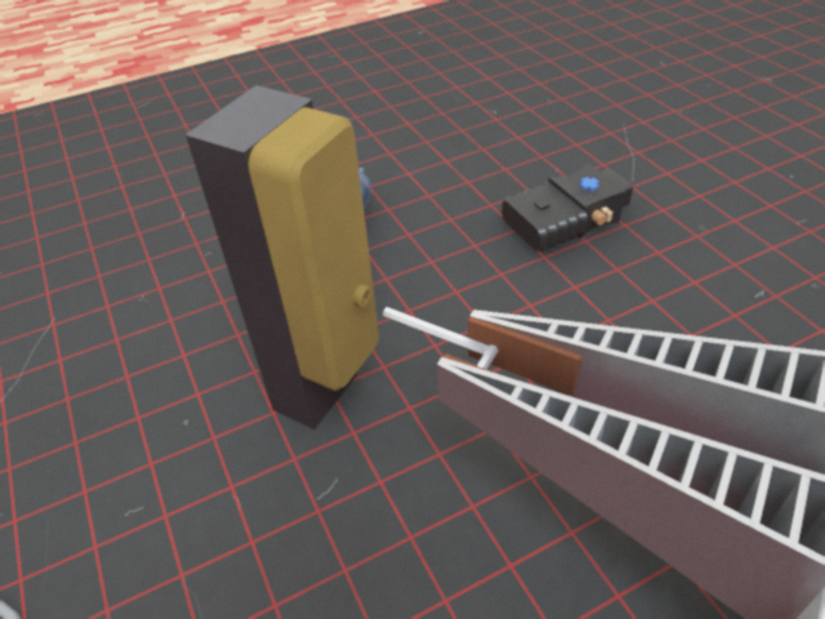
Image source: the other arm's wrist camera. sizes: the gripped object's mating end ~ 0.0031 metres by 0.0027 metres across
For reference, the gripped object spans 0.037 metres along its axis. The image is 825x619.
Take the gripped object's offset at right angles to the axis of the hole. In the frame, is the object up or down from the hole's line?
It's down from the line in the frame.
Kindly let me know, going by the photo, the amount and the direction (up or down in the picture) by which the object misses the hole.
Down, 2 mm
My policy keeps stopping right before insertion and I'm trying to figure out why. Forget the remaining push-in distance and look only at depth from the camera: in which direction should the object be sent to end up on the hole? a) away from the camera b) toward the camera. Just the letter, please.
b
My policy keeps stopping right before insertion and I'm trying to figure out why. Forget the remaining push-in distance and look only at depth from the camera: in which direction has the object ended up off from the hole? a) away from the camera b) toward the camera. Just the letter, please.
a
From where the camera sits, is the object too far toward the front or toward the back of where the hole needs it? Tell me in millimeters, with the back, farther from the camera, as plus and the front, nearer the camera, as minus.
+5 mm
